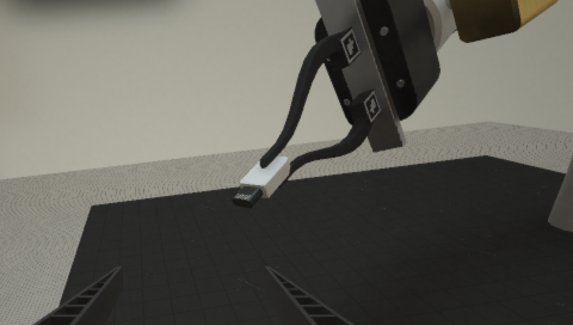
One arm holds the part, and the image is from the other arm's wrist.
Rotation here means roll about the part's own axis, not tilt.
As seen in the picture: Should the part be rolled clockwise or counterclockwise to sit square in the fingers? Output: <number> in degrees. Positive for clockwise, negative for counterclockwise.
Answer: -15

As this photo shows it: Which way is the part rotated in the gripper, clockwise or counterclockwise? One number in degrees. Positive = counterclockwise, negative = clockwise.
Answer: -15

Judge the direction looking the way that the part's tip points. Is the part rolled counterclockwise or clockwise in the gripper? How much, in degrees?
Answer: counterclockwise, 15°
